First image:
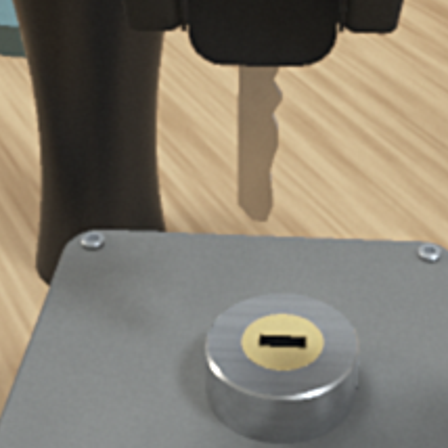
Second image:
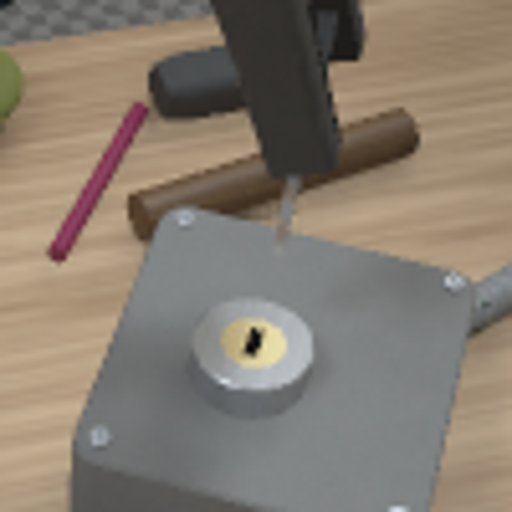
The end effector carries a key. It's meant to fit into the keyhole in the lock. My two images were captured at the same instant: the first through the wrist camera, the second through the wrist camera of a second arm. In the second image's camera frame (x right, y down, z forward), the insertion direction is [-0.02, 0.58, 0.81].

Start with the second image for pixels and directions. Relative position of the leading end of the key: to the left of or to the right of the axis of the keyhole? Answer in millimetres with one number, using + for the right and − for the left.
1.2
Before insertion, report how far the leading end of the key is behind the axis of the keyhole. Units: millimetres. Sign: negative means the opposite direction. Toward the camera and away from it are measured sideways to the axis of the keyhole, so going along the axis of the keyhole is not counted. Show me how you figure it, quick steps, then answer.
The second image: tip at (279, 249), keyhole at (253, 342)
The first image: tip at (259, 217), keyhole at (282, 341)
Let g be the gap along the axis, d the offset away from the second image's camera, and s the offset to the right in the second image
s ≈ 1.2 mm
In the second image it looks 17.9 mm out along the axis: 0.68 g + 0.73 d = 17.9
In the first image it looks -3.9 mm across the axis (right is positive): -1.0 d - 0.06 s = -3.9
Solving: g = 22.2 mm, d = 3.8 mm
Answer: 3.8
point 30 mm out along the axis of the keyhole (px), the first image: (286, 176)
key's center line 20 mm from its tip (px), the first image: (261, 99)
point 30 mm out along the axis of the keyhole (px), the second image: (275, 231)
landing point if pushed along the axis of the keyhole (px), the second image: (262, 330)
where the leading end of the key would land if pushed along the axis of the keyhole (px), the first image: (258, 336)
